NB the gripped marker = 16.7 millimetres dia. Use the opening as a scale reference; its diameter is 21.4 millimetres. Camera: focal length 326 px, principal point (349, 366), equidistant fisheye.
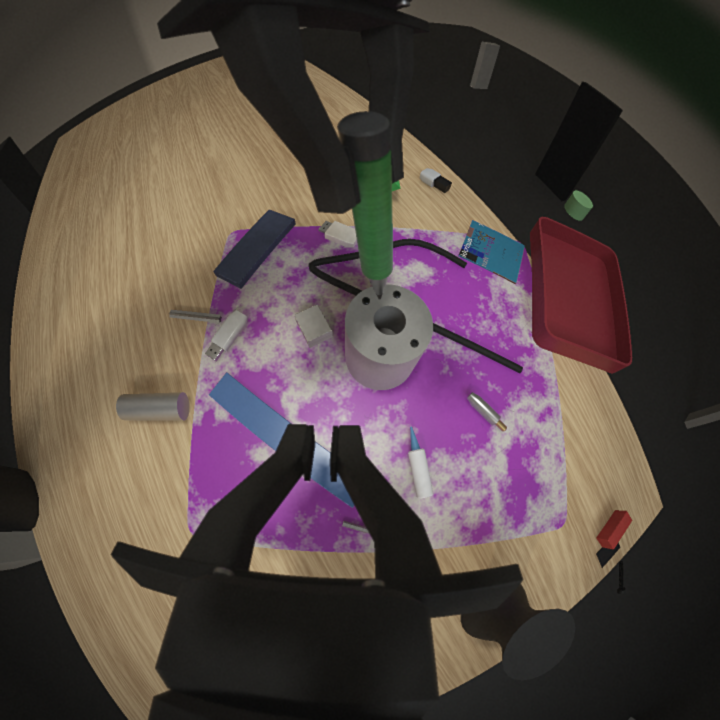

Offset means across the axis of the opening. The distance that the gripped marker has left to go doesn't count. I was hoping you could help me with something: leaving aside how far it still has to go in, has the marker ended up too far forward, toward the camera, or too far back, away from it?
back

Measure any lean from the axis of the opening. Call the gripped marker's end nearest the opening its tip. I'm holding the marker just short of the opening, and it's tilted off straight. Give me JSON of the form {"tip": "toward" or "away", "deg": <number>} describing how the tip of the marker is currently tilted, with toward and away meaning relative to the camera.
{"tip": "away", "deg": 3}

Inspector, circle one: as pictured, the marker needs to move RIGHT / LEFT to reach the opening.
Right

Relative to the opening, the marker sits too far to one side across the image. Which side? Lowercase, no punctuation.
left

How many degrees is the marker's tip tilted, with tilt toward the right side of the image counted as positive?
7°
